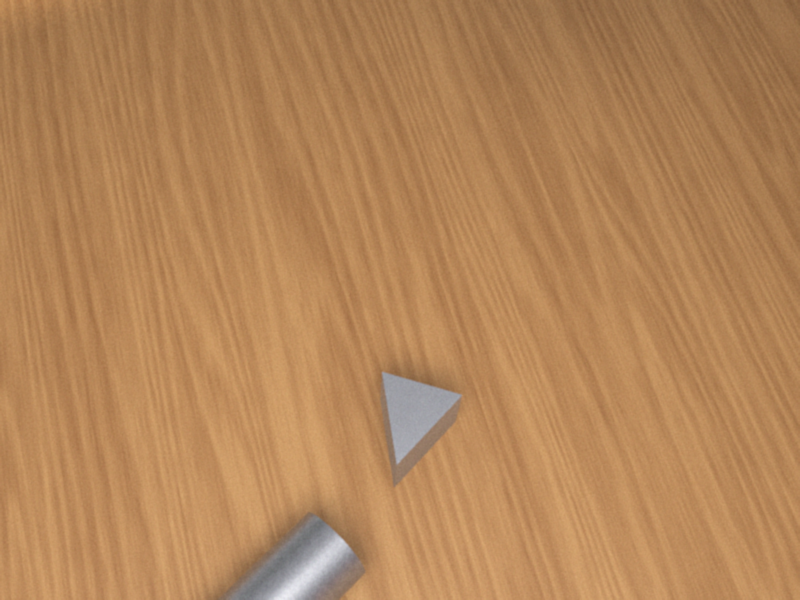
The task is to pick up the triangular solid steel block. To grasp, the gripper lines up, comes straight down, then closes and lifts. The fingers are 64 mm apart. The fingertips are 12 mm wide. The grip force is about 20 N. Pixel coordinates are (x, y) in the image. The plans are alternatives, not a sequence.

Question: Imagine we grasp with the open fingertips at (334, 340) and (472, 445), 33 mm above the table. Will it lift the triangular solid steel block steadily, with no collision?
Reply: No

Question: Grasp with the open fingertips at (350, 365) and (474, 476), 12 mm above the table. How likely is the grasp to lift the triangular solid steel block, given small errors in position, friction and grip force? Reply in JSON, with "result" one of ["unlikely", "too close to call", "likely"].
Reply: {"result": "likely"}

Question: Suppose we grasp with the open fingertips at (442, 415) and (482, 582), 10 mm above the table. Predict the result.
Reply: A finger hits the triangular solid steel block on the way in.
